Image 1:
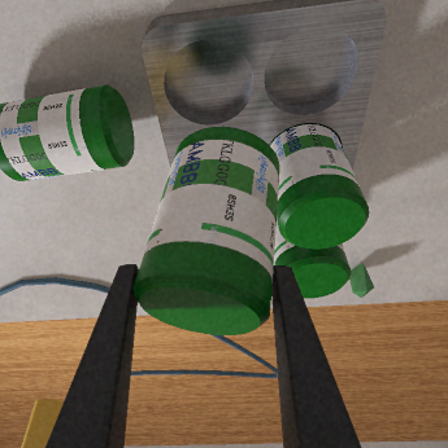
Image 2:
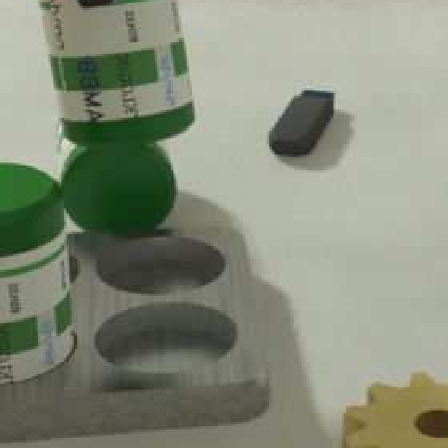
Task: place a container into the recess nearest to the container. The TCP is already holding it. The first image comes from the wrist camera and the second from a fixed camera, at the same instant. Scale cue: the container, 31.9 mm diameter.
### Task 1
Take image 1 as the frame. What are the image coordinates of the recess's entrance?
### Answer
[208, 86]
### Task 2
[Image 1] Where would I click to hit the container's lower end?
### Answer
[227, 162]
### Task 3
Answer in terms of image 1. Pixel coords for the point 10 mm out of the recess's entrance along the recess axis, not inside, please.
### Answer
[208, 99]
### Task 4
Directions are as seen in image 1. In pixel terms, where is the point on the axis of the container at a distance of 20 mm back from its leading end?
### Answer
[217, 214]
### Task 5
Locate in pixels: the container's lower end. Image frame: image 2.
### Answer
[131, 134]
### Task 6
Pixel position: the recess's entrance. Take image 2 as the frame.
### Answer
[161, 264]
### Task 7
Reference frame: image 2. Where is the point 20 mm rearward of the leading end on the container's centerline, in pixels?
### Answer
[118, 55]
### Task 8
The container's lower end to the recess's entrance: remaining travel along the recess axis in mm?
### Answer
39.4 mm
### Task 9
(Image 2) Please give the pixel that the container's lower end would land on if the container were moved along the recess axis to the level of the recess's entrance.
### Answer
[138, 274]
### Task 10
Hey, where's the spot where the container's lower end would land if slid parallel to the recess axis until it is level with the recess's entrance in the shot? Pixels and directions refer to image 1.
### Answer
[223, 99]
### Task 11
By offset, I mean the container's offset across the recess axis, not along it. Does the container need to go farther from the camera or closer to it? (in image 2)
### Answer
Farther from the camera, by 5.0 mm.
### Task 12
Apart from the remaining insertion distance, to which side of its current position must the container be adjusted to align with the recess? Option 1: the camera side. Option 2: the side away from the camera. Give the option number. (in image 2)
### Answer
2
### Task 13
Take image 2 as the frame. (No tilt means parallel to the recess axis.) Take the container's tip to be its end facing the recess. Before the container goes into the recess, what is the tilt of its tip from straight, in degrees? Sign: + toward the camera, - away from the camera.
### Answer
+10°
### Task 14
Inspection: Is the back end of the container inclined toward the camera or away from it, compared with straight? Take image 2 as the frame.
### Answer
The back end is inclined 10° away from the camera.
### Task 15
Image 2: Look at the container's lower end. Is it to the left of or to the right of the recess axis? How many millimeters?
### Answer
6.1 mm left
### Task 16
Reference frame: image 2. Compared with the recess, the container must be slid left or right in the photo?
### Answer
Right
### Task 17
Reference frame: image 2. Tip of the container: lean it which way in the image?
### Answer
Left
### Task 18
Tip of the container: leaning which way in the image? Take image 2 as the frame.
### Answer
Right
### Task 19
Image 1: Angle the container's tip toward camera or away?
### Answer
away
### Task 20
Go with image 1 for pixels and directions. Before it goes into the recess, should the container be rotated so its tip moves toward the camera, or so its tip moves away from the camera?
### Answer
It should be rotated so its tip moves away from the camera.
